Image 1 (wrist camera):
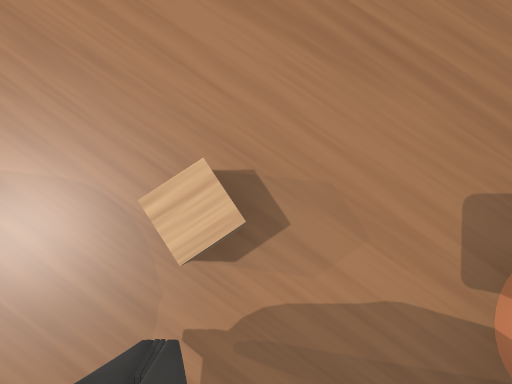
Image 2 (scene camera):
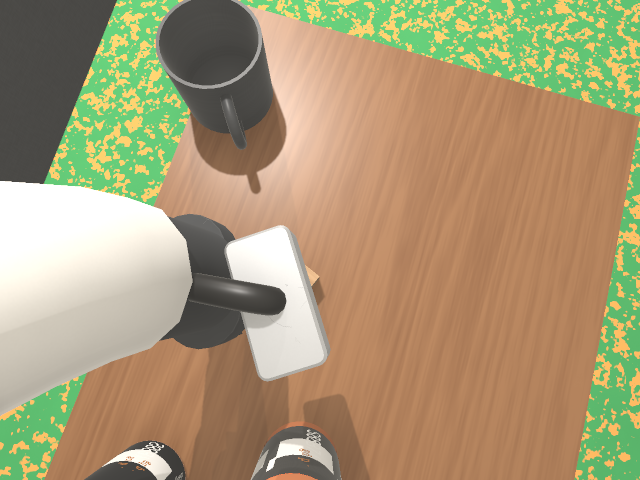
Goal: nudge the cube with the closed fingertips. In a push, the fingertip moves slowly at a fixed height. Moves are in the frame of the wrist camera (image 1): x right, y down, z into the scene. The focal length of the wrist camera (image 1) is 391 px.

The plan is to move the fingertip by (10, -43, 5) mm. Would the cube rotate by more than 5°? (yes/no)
no

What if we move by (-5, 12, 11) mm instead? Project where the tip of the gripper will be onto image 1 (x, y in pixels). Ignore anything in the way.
(155, 363)

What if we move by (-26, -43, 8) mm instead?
(97, 222)

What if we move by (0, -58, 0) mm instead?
(160, 184)
